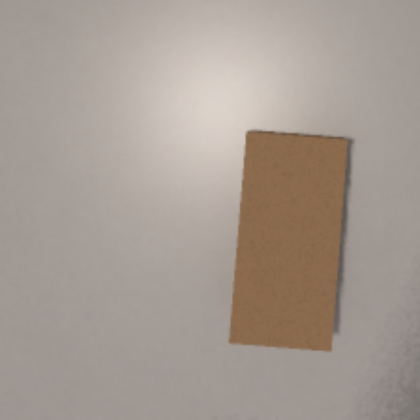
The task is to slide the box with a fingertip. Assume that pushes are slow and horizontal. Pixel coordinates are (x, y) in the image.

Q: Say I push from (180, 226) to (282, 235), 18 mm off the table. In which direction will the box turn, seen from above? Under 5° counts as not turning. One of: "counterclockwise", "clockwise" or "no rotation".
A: no rotation
